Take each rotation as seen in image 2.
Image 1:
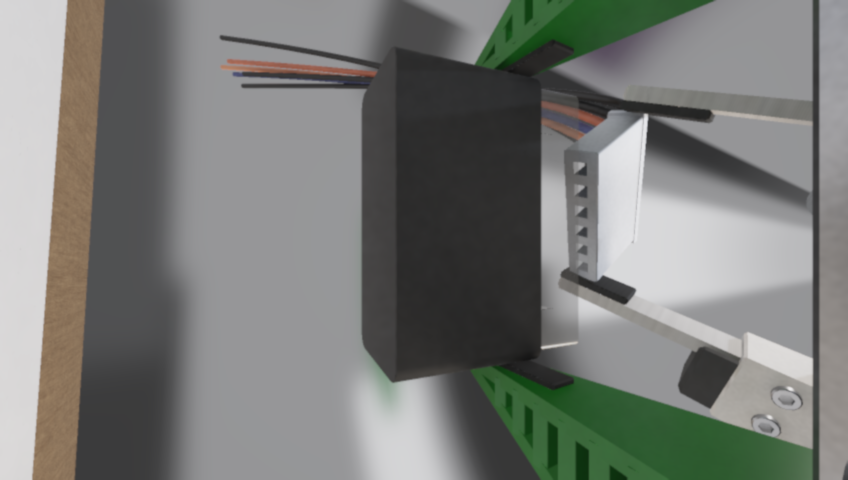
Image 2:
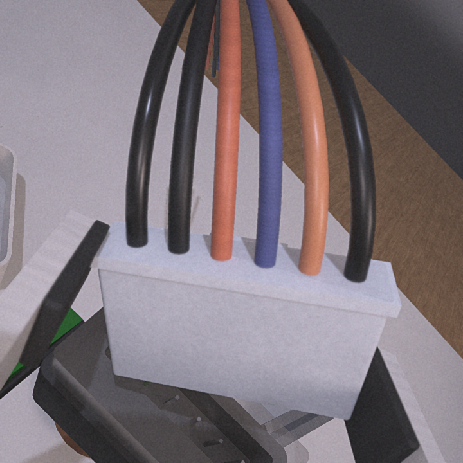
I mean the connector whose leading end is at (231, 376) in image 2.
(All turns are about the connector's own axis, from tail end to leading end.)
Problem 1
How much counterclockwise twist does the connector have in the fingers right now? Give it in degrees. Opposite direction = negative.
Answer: -8
